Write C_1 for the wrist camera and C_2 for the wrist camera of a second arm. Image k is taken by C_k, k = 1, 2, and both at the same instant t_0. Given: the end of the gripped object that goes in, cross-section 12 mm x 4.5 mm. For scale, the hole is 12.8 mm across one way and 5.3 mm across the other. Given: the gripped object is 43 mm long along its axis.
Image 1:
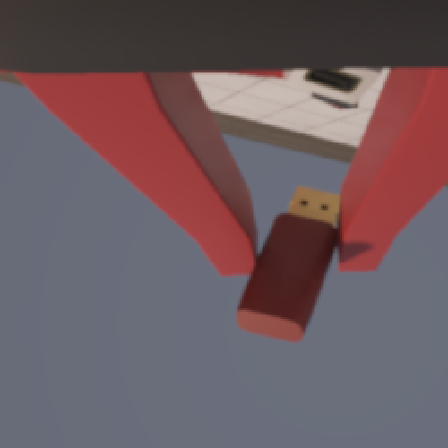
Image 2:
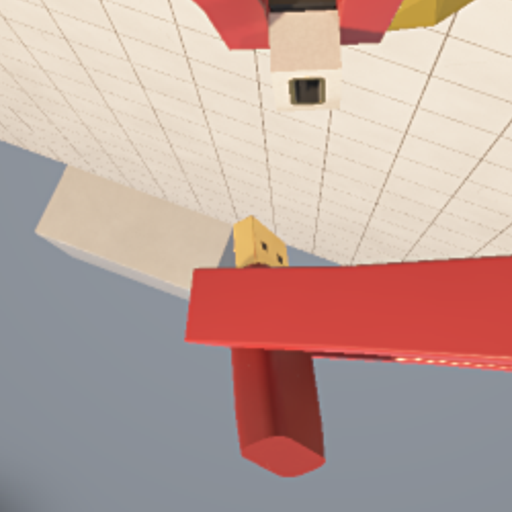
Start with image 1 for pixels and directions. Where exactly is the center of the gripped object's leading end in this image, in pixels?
(320, 196)

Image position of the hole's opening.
(332, 79)

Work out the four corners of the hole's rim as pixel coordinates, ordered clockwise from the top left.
(315, 65), (359, 79), (349, 91), (306, 78)

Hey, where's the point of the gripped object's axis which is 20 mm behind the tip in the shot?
(298, 252)

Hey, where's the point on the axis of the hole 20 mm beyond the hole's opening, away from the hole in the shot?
(337, 144)

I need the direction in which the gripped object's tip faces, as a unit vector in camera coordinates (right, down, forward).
[0.25, -0.78, 0.58]

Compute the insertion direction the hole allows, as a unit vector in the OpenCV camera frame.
[-0.07, -0.94, 0.33]

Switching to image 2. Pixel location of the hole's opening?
(307, 91)

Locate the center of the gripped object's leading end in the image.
(259, 233)

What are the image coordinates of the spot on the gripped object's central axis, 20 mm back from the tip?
(269, 325)

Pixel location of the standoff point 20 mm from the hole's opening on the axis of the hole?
(312, 184)

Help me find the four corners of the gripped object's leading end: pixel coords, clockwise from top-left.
(232, 223), (251, 213), (286, 243), (267, 252)

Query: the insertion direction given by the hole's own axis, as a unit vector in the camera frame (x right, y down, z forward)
[-0.06, -0.92, 0.39]

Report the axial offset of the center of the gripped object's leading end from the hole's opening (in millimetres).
29

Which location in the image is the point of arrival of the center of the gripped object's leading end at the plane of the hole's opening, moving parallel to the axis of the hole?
(256, 94)

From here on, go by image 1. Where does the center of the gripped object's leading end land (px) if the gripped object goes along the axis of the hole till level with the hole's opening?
(314, 101)

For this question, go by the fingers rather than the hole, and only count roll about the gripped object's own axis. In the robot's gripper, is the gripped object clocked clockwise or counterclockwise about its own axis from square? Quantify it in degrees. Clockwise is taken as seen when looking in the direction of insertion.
1 degree clockwise

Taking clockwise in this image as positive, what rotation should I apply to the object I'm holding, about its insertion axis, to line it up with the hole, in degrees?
+28°

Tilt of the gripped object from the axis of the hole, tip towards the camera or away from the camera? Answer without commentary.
away

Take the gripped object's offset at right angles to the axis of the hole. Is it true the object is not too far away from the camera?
No

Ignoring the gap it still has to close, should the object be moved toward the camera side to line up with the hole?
Yes

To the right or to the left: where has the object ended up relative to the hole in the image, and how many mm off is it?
To the left, 5 mm

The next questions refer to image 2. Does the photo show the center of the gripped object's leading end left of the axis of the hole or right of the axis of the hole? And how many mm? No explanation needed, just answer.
11 mm left

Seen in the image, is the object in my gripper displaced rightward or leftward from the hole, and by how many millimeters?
Leftward, 11 mm
